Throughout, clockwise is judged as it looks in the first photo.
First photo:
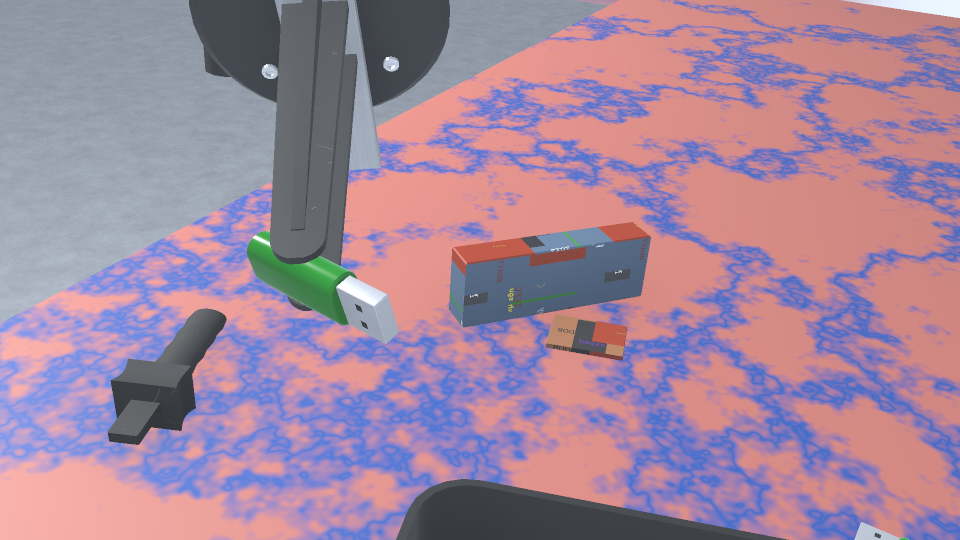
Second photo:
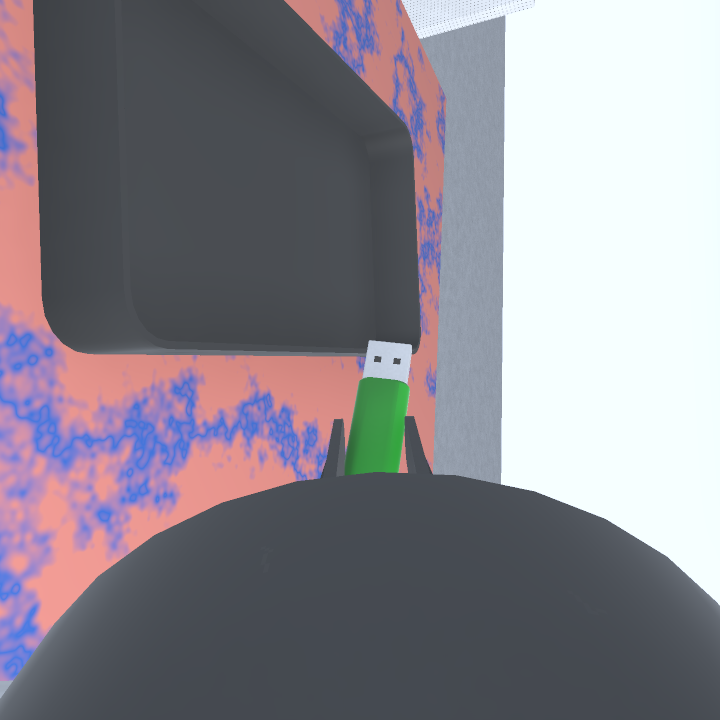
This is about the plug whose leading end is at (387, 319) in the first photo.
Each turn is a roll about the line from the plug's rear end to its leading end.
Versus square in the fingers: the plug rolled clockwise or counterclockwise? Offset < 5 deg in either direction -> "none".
none
